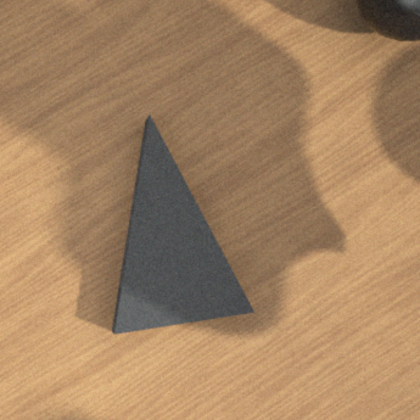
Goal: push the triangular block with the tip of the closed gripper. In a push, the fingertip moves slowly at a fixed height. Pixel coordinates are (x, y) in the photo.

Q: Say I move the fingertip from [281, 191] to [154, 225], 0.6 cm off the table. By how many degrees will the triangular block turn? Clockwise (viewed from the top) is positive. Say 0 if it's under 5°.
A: -31

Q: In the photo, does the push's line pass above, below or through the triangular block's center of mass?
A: Above it

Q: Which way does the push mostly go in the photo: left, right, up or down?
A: left
